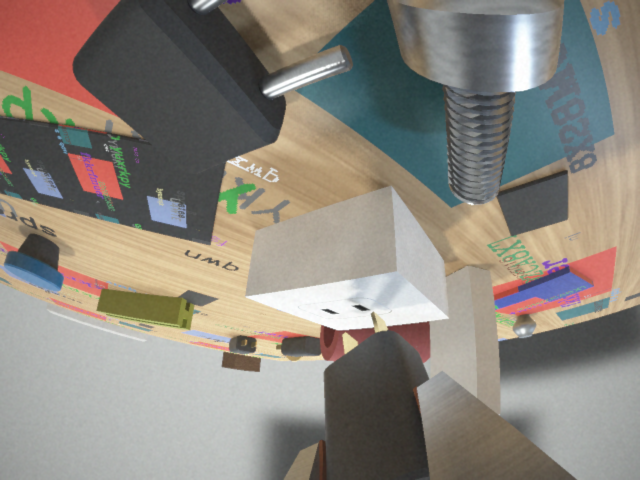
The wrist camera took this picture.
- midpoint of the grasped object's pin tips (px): (363, 327)
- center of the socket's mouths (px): (345, 309)
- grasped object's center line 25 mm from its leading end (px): (374, 379)
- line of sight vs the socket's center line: 76°
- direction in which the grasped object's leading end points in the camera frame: [0.00, -0.38, 0.93]
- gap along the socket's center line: 5.9 mm
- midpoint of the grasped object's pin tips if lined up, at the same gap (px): (344, 326)
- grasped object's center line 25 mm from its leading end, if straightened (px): (360, 399)
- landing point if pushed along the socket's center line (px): (363, 311)

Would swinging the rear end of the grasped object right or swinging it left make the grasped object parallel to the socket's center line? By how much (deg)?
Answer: 7° left

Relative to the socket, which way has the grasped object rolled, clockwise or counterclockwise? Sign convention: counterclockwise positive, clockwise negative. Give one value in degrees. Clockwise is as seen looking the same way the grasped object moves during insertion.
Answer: 10

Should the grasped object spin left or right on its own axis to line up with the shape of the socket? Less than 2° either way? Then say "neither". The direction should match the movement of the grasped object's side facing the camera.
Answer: right

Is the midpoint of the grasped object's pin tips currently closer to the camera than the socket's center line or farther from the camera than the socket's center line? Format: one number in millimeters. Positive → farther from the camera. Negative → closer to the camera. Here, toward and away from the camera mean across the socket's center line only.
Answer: 1.4

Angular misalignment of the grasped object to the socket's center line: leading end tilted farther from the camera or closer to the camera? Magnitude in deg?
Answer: 41° farther

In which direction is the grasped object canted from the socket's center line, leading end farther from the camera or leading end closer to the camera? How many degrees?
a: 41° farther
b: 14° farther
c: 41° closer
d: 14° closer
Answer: a

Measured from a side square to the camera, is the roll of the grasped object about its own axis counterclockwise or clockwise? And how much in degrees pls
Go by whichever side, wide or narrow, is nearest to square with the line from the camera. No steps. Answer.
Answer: 30° counterclockwise
